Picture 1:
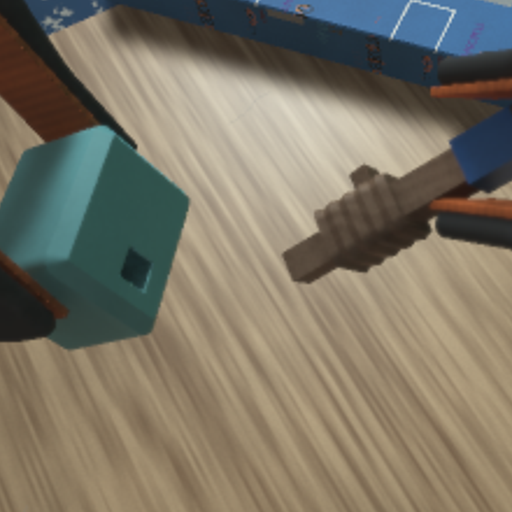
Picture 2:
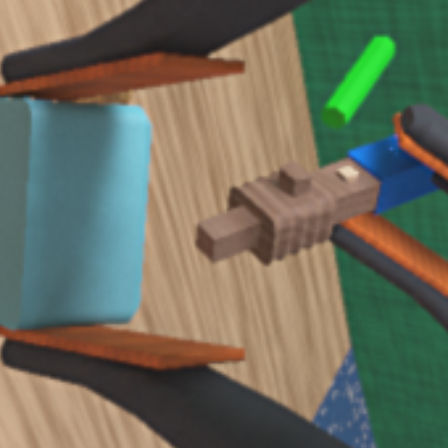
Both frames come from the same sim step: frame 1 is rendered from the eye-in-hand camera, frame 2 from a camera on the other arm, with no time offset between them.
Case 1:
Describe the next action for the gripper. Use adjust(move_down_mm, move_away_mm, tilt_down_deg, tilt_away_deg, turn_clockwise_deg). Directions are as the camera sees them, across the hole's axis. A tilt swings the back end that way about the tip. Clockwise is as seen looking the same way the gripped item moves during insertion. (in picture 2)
adjust(0.6, -7.4, 18, 6, 27)
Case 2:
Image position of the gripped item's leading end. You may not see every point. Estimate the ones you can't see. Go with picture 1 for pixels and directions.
(295,269)
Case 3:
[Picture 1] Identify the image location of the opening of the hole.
(137,269)
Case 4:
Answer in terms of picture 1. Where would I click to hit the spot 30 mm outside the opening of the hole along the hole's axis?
(311,227)
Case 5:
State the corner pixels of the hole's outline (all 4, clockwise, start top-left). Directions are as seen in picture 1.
(130,246), (152,263), (143,291), (121,275)
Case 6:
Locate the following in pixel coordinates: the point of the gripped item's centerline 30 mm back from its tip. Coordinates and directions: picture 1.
(478,162)
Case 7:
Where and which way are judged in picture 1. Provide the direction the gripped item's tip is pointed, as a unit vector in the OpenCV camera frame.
[-0.84, 0.49, 0.22]
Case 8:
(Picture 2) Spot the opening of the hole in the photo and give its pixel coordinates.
(93,249)
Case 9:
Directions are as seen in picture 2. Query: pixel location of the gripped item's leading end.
(204,243)
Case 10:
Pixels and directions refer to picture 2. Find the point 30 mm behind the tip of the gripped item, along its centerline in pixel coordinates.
(369,180)
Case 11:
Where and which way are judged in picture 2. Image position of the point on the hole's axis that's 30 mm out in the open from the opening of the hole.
(282,246)
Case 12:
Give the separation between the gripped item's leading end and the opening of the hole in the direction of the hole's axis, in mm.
22.3 mm
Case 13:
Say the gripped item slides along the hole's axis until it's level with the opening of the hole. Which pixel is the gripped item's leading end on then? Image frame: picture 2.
(65,244)
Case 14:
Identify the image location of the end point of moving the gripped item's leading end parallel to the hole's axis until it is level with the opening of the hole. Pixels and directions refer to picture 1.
(170,296)
